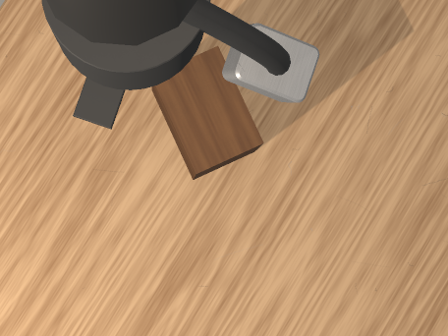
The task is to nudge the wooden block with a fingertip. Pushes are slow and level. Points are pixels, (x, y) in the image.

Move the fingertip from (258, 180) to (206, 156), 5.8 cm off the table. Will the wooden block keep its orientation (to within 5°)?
No.
